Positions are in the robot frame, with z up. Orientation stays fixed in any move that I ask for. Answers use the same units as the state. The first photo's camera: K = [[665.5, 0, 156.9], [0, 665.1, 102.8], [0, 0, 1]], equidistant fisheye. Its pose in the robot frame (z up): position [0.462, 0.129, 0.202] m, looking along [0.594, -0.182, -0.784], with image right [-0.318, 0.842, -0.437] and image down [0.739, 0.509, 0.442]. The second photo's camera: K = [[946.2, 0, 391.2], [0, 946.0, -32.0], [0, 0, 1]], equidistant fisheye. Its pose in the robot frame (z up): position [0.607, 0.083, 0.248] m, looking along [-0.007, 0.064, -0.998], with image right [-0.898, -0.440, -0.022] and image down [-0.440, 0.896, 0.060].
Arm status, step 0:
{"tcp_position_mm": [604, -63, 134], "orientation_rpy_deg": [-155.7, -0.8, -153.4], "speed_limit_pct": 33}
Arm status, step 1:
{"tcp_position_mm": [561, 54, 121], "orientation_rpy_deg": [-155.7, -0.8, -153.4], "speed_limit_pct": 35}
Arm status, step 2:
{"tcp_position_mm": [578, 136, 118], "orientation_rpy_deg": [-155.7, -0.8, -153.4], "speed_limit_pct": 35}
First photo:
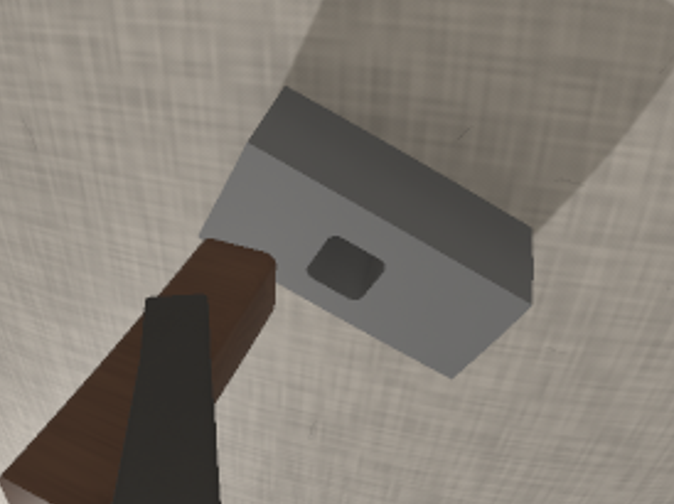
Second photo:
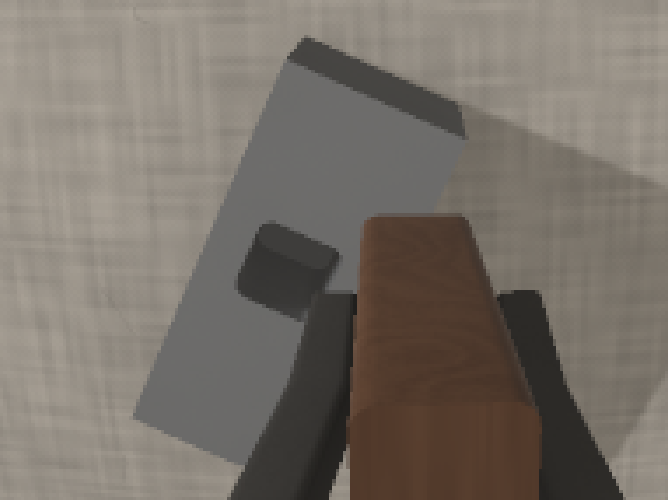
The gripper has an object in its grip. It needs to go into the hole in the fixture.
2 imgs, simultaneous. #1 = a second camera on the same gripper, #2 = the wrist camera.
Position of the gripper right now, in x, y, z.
[578, 136, 118]
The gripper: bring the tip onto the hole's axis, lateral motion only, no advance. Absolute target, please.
[596, 166, 118]
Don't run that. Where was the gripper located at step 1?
[561, 54, 121]
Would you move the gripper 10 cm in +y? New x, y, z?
[578, 236, 118]
